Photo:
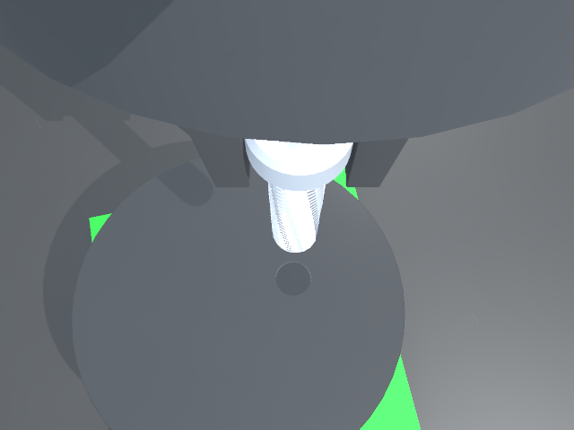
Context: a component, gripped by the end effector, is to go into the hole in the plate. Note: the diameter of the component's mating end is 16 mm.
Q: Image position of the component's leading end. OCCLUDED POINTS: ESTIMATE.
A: [294, 231]

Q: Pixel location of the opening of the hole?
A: [293, 278]

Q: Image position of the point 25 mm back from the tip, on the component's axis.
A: [295, 209]

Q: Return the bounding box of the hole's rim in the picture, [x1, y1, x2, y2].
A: [275, 261, 310, 295]

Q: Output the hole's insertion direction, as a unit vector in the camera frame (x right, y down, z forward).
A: [0.00, 0.31, 0.95]

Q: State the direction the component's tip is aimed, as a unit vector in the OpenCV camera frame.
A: [0.00, 0.31, 0.95]

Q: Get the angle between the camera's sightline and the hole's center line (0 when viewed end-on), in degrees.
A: 12 degrees

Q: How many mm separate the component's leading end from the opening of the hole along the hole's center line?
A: Unclear from nearly end-on: probably 64 to 93 mm. A side view would help.

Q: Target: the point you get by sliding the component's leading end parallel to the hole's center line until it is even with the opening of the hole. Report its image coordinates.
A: [292, 277]

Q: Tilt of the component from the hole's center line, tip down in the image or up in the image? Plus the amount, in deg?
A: 0 degrees

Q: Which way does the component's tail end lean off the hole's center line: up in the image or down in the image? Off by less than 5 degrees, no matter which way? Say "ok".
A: ok

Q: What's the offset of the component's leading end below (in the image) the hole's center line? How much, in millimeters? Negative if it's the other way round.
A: -0.2

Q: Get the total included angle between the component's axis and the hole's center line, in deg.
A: 0 degrees
